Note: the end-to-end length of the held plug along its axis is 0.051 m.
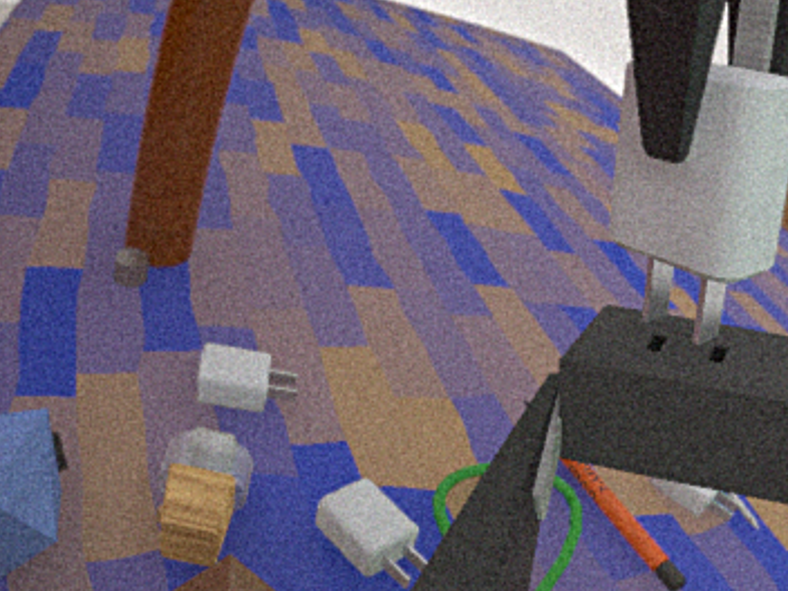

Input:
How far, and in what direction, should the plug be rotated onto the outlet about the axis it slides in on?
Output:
26 degrees counterclockwise
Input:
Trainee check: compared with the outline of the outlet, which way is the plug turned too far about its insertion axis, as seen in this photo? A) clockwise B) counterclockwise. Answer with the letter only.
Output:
A
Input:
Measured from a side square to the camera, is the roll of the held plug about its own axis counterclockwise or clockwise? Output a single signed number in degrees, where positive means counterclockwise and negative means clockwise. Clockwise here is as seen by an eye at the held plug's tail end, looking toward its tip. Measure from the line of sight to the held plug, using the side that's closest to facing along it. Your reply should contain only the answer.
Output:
-36
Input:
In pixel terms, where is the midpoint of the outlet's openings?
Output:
(687, 347)
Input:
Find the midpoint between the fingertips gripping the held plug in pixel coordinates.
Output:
(707, 152)
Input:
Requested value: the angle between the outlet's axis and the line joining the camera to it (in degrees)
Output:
64°
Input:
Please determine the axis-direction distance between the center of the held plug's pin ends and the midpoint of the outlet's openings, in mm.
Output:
4.4 mm
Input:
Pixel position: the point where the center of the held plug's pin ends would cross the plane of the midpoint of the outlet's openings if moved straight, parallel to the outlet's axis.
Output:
(677, 349)
